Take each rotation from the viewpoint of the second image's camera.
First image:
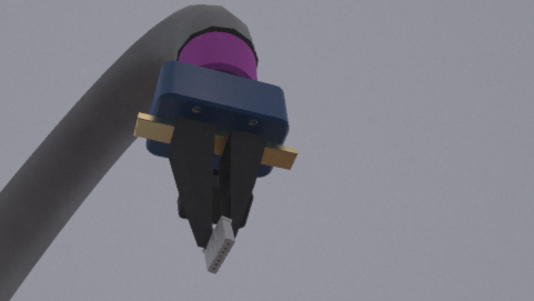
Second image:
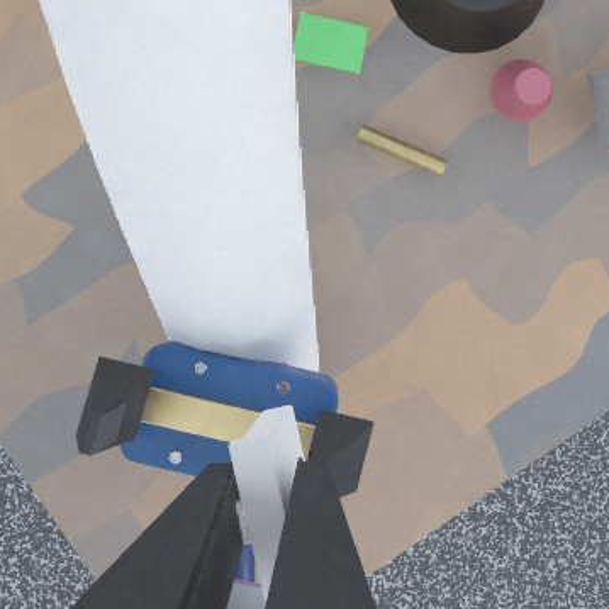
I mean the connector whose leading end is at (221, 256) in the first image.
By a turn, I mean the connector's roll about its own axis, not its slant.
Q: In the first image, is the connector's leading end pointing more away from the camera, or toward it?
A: Toward
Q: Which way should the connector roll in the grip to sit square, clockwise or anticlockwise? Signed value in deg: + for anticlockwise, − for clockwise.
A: -12.1
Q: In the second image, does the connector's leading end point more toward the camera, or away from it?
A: Away
